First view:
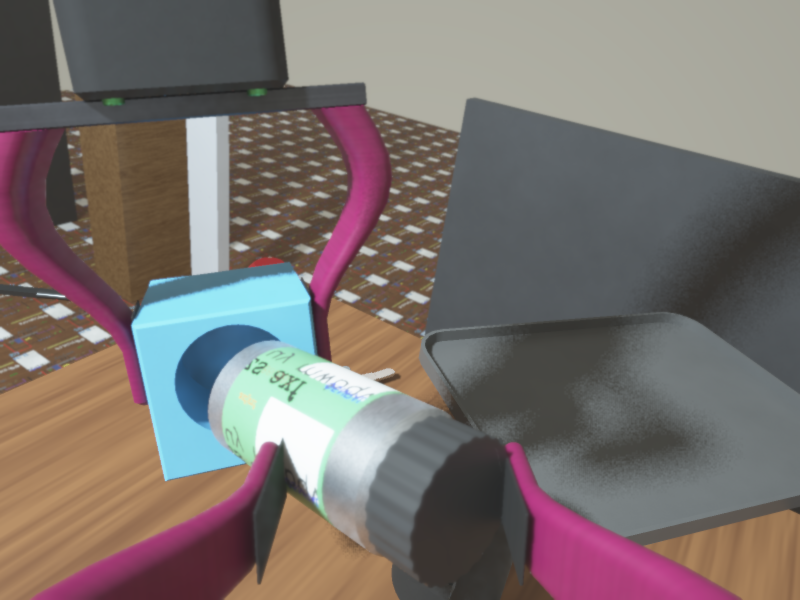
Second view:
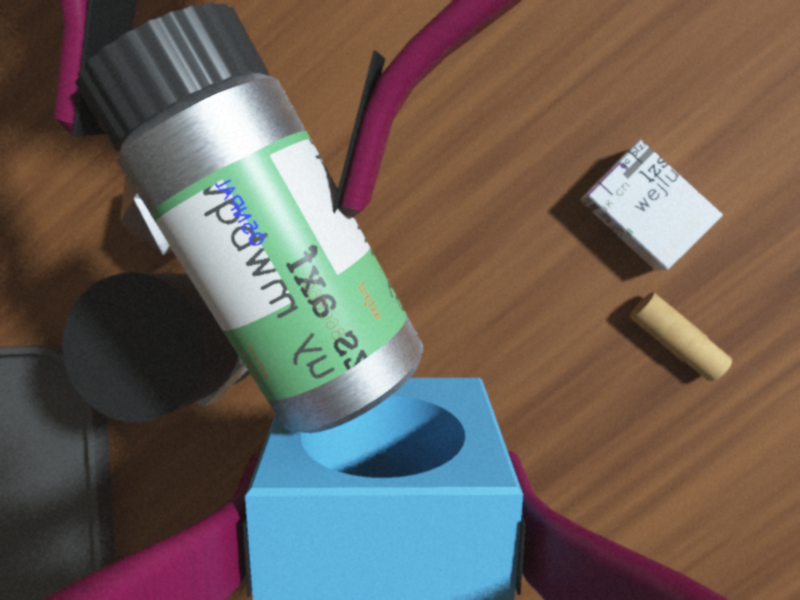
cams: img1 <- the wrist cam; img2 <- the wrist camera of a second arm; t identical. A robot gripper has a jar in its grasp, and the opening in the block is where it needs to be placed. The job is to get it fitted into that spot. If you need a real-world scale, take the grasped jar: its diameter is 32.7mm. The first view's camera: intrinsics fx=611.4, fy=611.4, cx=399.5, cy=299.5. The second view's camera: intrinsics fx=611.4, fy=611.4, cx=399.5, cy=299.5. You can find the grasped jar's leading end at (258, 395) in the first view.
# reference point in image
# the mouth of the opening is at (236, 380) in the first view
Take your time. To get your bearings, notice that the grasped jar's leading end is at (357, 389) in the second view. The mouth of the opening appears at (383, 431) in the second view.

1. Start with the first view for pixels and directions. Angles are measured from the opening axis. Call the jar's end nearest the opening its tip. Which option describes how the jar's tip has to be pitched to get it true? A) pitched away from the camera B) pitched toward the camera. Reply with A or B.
A
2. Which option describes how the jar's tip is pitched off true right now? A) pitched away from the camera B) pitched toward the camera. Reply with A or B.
B
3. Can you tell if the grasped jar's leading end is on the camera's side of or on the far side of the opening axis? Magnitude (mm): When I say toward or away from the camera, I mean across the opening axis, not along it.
Far side, 2.1 mm
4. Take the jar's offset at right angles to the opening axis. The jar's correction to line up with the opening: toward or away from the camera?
Toward
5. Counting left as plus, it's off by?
-5.5 mm
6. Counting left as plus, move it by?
5.5 mm
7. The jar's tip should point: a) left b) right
b
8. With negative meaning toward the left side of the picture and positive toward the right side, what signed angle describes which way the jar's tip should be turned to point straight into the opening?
+28.4°
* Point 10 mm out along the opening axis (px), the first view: (238, 394)
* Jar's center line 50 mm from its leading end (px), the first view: (381, 464)
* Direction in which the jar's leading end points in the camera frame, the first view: [-0.70, -0.20, 0.68]
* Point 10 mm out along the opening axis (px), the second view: (383, 387)
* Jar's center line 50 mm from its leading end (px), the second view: (228, 170)
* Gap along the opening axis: 8.4 mm
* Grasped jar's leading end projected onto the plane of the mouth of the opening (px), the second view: (357, 426)
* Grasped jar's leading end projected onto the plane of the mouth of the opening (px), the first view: (257, 384)
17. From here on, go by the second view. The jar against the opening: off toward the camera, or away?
away
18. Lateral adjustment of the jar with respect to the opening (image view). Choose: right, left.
Right
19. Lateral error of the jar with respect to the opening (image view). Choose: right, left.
Left
